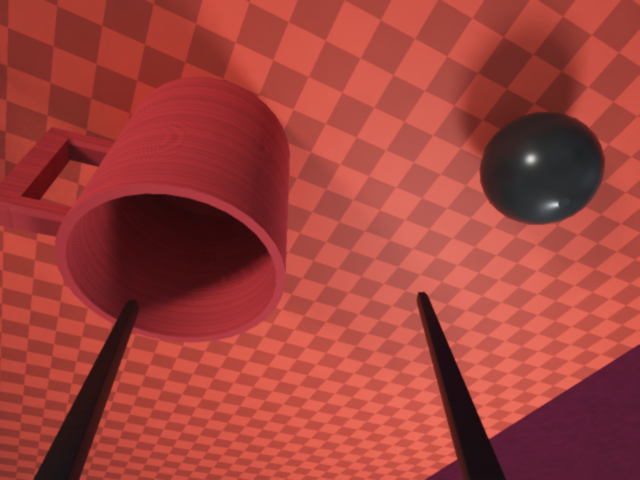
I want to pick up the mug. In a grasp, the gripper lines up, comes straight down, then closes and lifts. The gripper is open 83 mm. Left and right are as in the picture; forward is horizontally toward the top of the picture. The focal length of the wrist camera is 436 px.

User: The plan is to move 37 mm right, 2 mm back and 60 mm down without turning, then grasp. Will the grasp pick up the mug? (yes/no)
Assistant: no

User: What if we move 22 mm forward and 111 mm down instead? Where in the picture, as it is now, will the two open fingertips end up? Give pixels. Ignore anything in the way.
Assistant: [192, 83] and [375, 79]

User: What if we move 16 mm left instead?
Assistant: [84, 305] and [365, 297]

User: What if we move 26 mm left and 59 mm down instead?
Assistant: [113, 190] and [322, 185]

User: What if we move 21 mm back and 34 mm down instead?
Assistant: [177, 272] and [391, 266]

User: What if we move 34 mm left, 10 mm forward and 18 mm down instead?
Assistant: [35, 239] and [303, 233]

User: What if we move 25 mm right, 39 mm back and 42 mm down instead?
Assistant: [249, 287] and [442, 281]

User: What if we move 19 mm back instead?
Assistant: [153, 342] and [408, 334]
